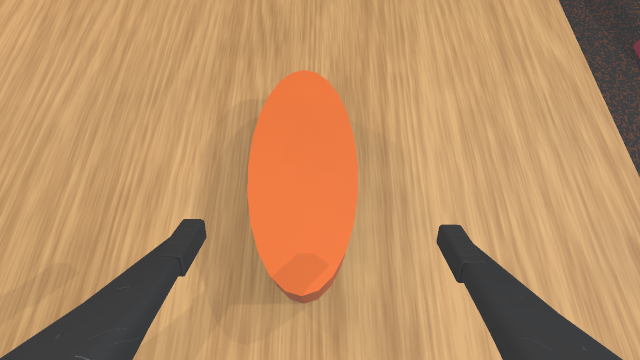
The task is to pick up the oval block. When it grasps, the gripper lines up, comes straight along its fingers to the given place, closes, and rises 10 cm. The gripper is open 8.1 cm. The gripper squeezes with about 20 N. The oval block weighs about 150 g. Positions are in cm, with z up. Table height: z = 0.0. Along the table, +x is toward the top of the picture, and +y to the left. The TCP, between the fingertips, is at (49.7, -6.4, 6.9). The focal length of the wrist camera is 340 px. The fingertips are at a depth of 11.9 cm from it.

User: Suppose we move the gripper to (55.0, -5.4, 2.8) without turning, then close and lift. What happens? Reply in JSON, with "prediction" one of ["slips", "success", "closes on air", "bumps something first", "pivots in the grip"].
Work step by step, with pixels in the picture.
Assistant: Open fingertips: (223, 156) and (377, 160)
Their height above the table: 2.8 cm
Way in: clear.
The fingers overlap it by 0.7 cm from their tips.
Width at the pads: 5.5 cm
Once gripped, the pads press on it head-on.
Weight: about 150 g
Center of mass: (304, 177)
The pads can hold that.
Answer: {"prediction": "success"}

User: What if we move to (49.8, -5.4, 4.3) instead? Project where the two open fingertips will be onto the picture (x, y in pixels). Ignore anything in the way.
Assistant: (199, 245) and (392, 250)

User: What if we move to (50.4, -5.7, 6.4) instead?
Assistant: (192, 214) and (409, 219)

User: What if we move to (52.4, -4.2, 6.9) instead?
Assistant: (159, 161) and (369, 166)

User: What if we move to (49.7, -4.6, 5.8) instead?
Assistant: (165, 237) and (378, 242)
